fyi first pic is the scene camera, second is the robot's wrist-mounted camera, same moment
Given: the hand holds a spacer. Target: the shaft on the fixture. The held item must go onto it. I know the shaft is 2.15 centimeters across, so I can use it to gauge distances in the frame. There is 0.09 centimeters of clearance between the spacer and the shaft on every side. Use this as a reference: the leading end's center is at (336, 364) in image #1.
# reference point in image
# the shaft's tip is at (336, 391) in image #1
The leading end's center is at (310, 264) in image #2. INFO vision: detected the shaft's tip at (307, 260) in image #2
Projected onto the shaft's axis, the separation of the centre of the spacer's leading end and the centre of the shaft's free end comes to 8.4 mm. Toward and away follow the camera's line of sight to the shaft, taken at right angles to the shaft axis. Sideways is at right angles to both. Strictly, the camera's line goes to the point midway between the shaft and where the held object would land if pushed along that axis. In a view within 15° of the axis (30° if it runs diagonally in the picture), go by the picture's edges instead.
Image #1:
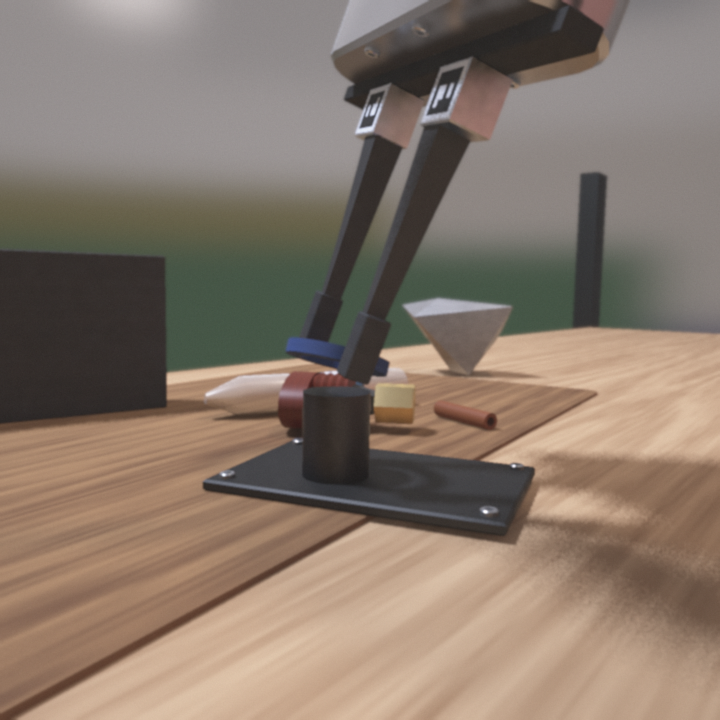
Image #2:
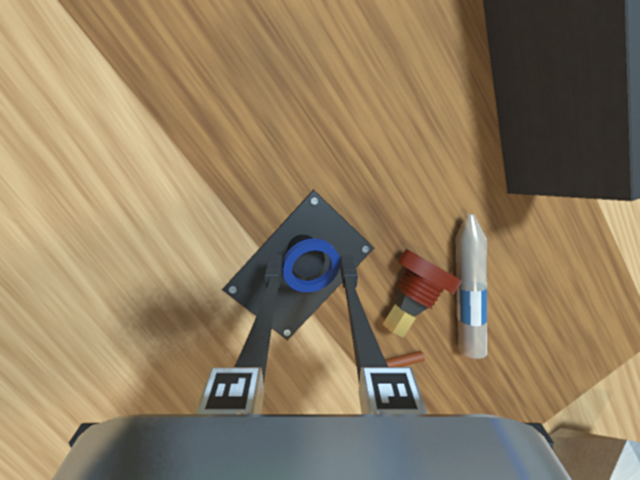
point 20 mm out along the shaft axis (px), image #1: (337, 328)
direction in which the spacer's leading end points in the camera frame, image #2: [-0.25, -0.44, 0.86]
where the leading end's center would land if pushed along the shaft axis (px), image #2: (308, 260)
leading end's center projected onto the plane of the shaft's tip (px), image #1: (335, 390)
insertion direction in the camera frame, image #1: [-0.02, 0.99, 0.10]
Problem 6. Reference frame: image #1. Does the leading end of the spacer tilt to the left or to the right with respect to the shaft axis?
left
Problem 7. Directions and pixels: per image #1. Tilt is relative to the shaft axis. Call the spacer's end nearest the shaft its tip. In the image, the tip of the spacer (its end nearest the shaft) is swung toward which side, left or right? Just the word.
left
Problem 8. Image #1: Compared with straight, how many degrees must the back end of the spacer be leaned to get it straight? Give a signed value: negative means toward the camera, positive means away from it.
-12°
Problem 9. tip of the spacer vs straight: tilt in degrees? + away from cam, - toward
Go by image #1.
-12°
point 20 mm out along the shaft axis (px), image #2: (312, 270)
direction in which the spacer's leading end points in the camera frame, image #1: [-0.23, 0.97, -0.11]
